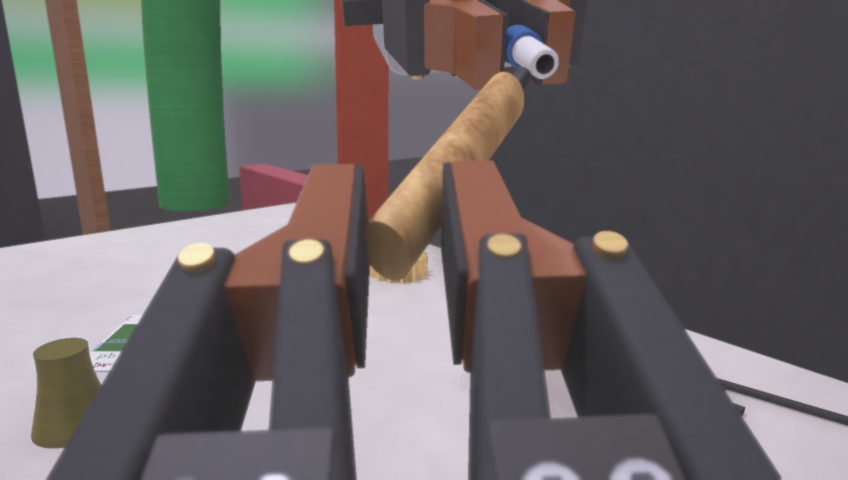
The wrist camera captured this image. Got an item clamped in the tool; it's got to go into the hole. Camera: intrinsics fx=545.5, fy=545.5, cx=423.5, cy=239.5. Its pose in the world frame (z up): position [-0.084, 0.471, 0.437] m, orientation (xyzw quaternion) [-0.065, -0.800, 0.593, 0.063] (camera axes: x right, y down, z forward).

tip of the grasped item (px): (523,75)
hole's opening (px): (545,64)
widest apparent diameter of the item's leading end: 18 px
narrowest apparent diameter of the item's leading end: 17 px
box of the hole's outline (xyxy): [535, 54, 554, 74]
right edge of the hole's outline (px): (554,63)
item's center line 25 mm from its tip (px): (488,120)
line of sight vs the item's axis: 31 deg
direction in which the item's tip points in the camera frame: [0.45, -0.62, 0.64]
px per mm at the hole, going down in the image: 3.8
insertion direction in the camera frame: [-0.19, -0.53, 0.82]
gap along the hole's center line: 1.6 mm
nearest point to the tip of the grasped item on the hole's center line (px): (547,65)
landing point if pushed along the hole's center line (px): (521,73)
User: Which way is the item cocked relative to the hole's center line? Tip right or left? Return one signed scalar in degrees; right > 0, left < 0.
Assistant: 38
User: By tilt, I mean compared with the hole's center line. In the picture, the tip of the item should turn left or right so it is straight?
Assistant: left
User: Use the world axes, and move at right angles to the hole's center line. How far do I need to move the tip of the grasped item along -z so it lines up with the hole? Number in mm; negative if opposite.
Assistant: -2.6
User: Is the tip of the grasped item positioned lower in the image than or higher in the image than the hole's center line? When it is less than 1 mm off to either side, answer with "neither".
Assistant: lower
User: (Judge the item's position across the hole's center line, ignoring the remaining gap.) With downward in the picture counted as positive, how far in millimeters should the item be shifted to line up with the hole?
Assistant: -2.2 mm
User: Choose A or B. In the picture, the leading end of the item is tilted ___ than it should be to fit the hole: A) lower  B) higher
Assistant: B
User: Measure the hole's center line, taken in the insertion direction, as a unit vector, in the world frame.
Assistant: [0.03, -0.96, 0.27]
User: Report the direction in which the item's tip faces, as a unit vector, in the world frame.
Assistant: [-0.58, -0.70, 0.42]
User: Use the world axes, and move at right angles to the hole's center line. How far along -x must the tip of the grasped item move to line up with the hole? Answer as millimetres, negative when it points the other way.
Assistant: 6.5
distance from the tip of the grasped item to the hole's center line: 7.0 mm
